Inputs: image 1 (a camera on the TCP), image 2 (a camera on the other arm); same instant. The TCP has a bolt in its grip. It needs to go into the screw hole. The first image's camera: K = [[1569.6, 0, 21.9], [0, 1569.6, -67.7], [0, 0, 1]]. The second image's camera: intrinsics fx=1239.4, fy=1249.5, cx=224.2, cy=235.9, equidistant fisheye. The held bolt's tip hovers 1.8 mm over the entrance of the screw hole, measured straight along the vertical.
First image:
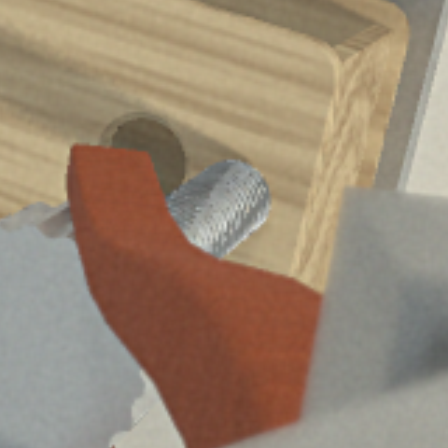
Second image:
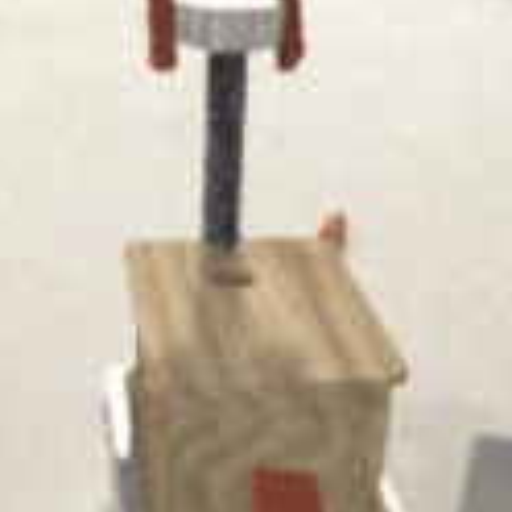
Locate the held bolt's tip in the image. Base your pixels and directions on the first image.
[236, 195]

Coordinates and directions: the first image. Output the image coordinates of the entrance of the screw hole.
[143, 162]

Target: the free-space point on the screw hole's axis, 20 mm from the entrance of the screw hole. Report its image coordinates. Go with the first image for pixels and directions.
[77, 201]

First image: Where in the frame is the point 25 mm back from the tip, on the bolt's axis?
[160, 251]

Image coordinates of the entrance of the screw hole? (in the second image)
[231, 275]

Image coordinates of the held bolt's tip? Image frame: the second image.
[220, 244]

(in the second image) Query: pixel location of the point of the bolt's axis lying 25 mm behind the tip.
[224, 139]

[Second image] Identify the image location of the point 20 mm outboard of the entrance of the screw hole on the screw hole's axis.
[235, 188]

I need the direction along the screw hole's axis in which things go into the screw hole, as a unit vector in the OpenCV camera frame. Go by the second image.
[-0.04, 0.93, 0.36]

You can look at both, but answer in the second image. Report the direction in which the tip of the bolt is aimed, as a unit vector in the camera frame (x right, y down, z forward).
[-0.04, 0.93, 0.36]

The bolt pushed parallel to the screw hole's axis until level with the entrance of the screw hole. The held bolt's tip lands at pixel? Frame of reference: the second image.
[219, 251]

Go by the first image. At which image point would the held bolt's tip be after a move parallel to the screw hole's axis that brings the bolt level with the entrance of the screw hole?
[240, 192]

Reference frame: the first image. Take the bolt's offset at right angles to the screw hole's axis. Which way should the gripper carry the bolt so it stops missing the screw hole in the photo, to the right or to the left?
It should carry it to the left.

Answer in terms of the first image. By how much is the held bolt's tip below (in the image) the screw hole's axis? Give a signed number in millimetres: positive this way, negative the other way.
2.2

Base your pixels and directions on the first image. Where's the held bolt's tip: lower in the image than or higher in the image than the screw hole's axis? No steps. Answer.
Lower

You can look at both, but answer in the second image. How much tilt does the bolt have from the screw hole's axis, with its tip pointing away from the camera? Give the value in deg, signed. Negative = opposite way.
0
